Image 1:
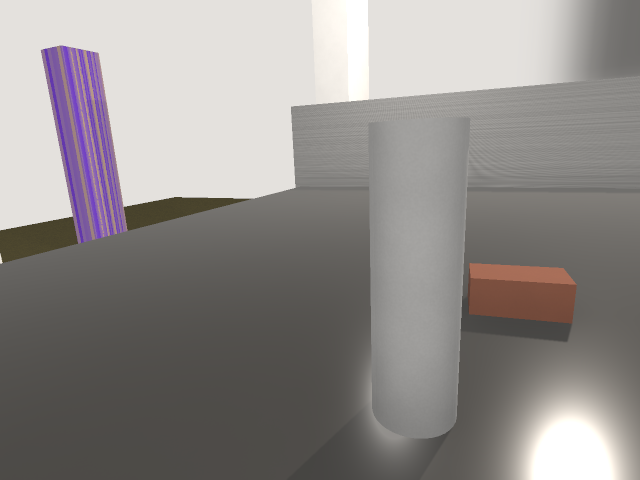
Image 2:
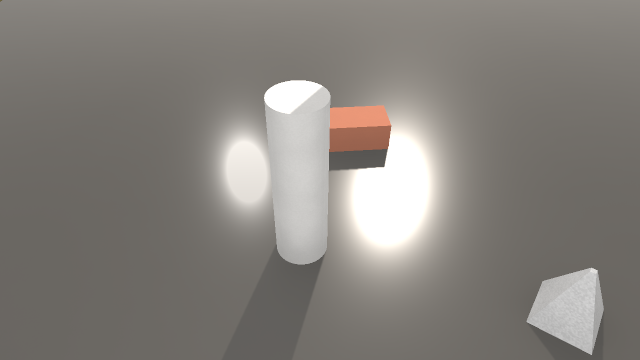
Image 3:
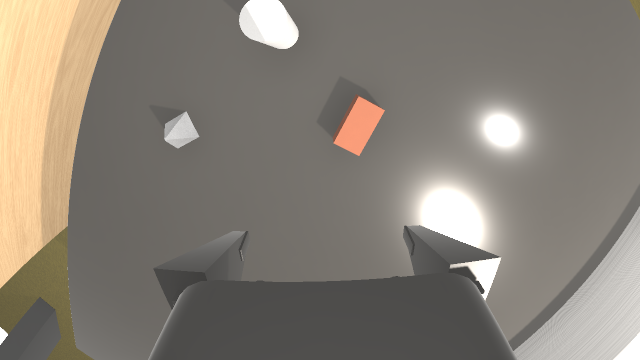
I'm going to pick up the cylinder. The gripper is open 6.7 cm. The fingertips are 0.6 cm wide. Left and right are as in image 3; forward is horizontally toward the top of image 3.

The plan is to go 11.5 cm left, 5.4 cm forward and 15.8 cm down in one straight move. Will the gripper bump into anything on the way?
No.
